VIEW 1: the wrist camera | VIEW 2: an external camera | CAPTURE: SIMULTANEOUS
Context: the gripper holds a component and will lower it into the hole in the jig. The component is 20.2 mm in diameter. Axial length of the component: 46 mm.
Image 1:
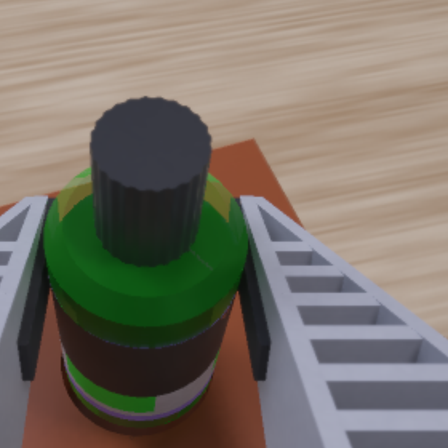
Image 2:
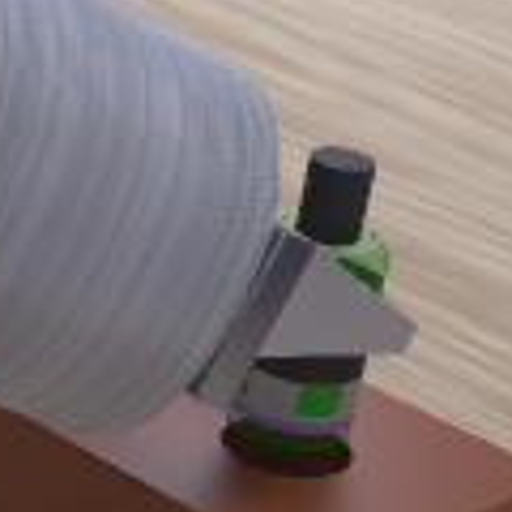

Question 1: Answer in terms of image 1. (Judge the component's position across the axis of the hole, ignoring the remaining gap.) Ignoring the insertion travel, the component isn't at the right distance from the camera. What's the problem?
It's too close to the camera.
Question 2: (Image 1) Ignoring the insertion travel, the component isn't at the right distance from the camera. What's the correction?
Move it farther from the camera.
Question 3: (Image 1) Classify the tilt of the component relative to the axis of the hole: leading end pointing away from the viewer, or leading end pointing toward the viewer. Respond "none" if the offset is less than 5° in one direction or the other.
none
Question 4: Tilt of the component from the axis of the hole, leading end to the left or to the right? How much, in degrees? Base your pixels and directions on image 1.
left, 1°
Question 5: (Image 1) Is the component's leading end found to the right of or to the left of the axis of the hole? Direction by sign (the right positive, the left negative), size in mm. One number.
0.2
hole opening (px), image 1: (137, 359)
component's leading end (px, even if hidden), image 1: (139, 359)
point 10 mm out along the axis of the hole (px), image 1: (137, 329)
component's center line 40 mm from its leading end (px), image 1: (148, 187)
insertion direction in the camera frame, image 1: [0.00, 0.55, 0.83]
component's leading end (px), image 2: (284, 433)
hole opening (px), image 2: (286, 446)
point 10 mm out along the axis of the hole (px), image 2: (298, 389)
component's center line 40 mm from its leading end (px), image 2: (334, 198)
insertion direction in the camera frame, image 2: [-0.10, 0.86, 0.51]
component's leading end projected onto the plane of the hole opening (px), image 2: (281, 447)
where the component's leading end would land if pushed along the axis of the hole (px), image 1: (139, 366)
